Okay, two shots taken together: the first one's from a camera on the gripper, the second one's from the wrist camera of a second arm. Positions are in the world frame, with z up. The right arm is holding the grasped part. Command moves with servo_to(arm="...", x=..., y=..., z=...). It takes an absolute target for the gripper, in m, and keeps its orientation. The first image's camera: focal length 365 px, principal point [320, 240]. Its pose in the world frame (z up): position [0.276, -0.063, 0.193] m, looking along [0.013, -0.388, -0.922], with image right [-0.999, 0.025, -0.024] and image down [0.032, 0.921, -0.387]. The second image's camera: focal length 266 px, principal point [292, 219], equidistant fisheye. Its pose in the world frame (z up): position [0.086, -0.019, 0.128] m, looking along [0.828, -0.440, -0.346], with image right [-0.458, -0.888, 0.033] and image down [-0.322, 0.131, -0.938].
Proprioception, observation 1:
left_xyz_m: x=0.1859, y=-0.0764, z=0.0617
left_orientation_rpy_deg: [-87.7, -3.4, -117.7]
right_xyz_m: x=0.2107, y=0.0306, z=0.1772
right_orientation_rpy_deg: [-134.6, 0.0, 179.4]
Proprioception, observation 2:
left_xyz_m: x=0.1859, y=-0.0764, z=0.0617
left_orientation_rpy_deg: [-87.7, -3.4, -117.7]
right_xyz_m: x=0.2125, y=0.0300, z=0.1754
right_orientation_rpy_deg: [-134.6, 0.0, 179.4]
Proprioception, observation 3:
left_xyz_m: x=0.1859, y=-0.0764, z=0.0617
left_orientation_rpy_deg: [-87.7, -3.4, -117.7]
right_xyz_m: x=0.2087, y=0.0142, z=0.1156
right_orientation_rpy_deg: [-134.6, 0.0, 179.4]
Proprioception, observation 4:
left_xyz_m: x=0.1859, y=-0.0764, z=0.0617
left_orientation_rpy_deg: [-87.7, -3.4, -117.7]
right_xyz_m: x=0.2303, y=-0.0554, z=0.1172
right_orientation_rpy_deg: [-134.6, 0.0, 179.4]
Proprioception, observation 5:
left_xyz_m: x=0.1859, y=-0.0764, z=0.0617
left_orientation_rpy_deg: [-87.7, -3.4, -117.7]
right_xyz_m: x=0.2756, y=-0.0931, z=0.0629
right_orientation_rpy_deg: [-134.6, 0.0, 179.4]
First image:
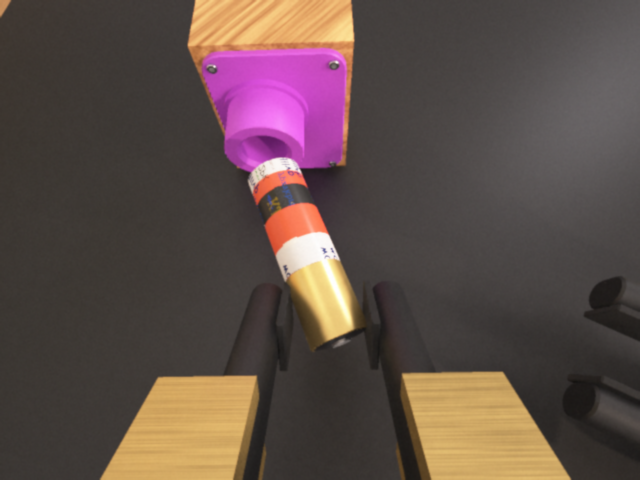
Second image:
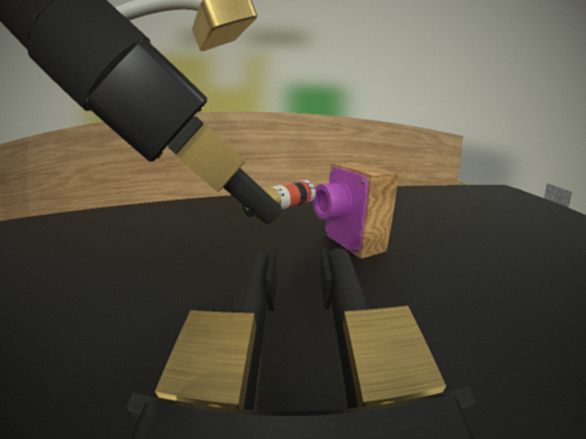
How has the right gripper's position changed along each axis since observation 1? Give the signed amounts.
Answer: x=0.0649, y=-0.1237, z=-0.1143
